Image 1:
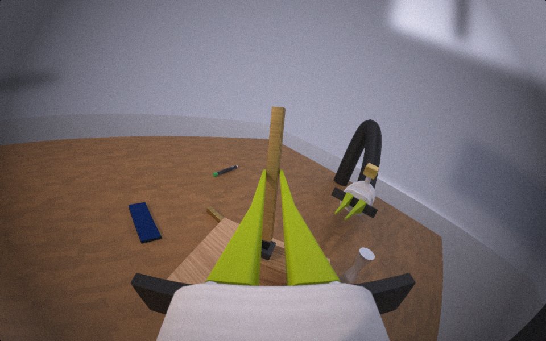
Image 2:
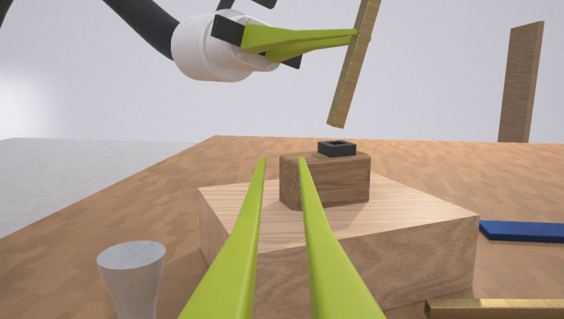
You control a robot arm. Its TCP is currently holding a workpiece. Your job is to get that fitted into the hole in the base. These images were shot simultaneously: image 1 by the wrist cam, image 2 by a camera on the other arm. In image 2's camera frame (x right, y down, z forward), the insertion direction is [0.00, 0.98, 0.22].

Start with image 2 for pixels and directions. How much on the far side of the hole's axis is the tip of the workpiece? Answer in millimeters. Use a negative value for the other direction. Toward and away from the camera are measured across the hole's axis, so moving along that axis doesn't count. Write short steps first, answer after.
Image 2: bottom at (334, 126), hole at (336, 143)
Image 1: bottom at (266, 238), hole at (263, 244)
Let g be the gap along the axis, d the offset away from image 2's camera, and s the offset to the right in image 2
s ≈ -1.9 mm
In image 2 it looks 12.4 mm out along the axis: 0.98 g + 0.17 d = 12.4
In image 1 it looks 7.3 mm out along the axis: 0.74 g - 0.56 d + 0.37 s = 7.3
Solving: g = 12.3 mm, d = 2.0 mm
Answer: +2.0

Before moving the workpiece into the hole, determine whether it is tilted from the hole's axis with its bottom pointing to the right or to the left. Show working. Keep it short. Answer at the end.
Bottom at (334, 126)
50 mm back along its center line: (354, 58)
If it were straight, that would be at (336, 55)
The difference has a component of 17.9 px to the right
At about 1.43 px/mm, that's 17.9 / 1.43 = 12.5 mm
Its back end leans asin(12.5 / 50) = 14° that way, so its bottom points to the left
Answer: Left
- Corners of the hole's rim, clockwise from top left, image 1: (260, 239), (270, 243), (267, 250), (256, 246)
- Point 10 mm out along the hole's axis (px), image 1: (266, 237)
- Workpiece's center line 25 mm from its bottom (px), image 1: (269, 215)
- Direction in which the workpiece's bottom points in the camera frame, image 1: [-0.09, 0.97, 0.21]
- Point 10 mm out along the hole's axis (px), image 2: (337, 129)
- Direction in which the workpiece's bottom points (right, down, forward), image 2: [-0.25, 0.94, 0.23]
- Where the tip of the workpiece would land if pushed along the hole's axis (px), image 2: (334, 142)
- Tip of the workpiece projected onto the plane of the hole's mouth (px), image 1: (263, 246)

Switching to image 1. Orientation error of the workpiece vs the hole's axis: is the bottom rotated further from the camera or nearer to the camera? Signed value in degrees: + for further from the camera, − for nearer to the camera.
-7

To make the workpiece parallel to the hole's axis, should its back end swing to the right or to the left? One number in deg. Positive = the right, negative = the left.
+13

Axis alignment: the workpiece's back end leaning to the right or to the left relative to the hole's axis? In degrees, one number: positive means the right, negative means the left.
-13
